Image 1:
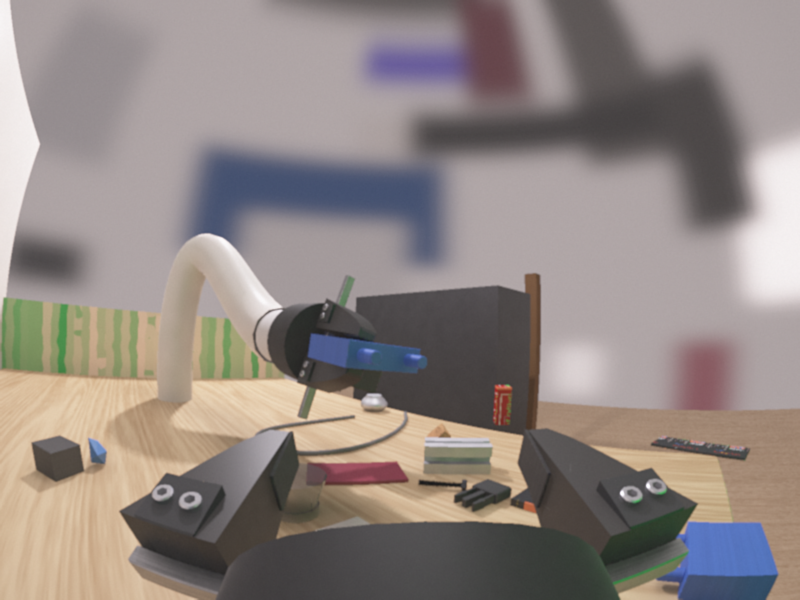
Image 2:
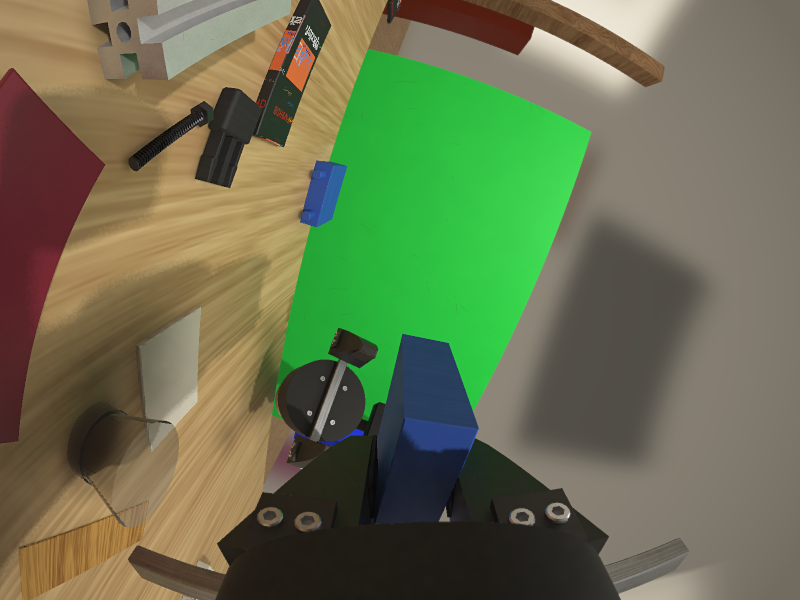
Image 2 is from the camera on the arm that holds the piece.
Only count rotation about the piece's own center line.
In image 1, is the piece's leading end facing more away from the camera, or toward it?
toward
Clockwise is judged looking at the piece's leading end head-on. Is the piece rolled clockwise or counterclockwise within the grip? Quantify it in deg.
counterclockwise, 12 degrees
